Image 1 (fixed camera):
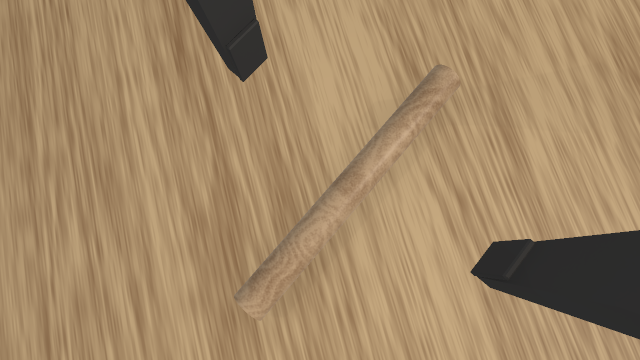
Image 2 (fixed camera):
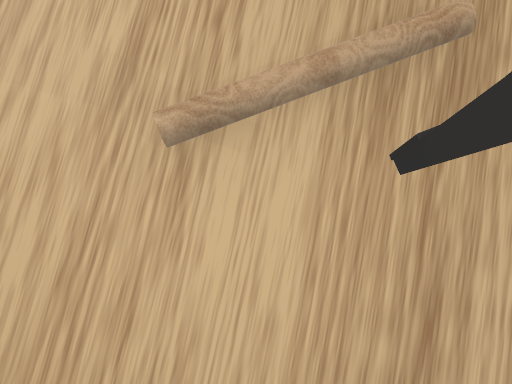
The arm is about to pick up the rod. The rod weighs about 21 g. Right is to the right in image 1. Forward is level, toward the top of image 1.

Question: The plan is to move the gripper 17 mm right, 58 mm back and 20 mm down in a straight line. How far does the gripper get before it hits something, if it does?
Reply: All the way
